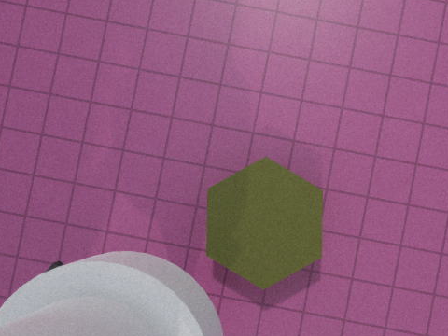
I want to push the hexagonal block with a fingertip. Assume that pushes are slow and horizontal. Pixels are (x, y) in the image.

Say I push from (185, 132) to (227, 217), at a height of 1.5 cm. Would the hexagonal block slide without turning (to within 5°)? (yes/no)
no
